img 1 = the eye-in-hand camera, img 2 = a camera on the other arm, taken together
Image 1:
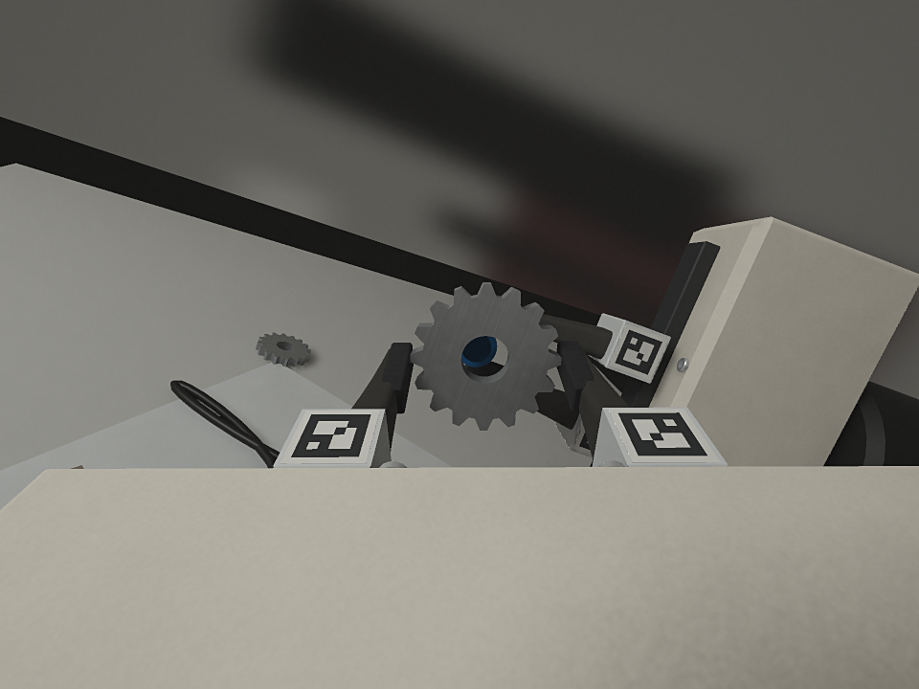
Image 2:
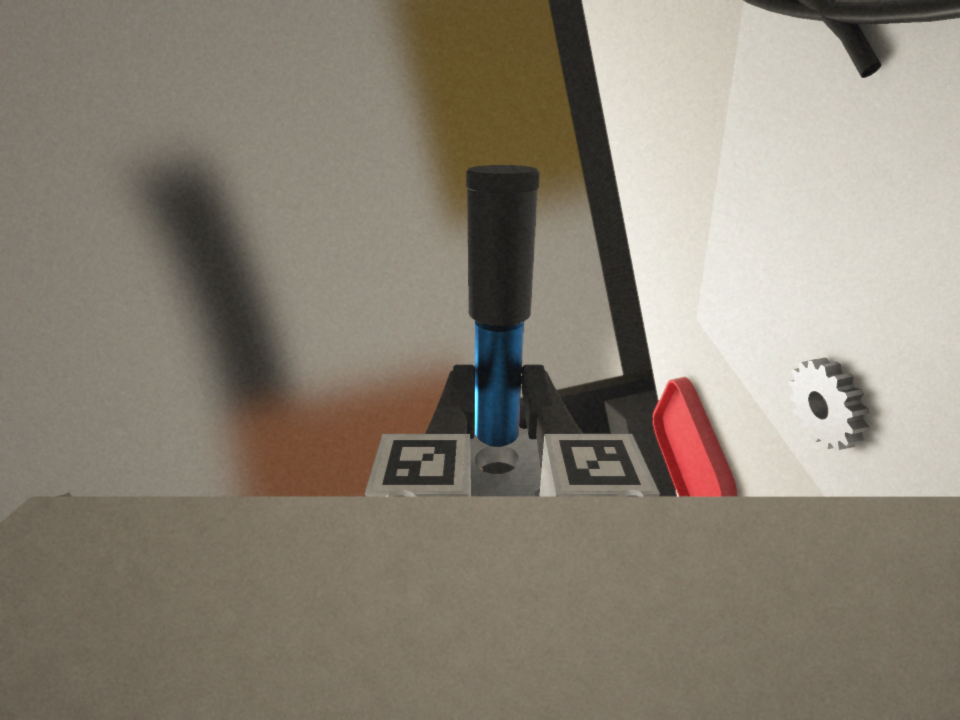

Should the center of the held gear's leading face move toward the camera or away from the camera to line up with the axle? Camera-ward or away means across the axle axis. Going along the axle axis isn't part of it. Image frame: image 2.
Away
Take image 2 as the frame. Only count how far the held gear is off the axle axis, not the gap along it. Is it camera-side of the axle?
Yes.
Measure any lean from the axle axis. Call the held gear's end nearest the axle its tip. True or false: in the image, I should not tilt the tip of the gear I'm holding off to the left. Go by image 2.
True
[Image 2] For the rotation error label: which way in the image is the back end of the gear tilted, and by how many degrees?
Right, 3°
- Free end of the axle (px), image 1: (476, 347)
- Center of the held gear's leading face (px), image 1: (484, 354)
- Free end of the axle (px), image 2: (496, 437)
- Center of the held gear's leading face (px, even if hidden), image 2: (497, 459)
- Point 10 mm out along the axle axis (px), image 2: (496, 462)
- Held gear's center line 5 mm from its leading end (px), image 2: (497, 471)
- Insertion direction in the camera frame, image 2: [0.00, -0.88, -0.48]
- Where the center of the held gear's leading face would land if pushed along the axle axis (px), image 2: (497, 442)
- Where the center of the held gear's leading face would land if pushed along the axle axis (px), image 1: (483, 350)
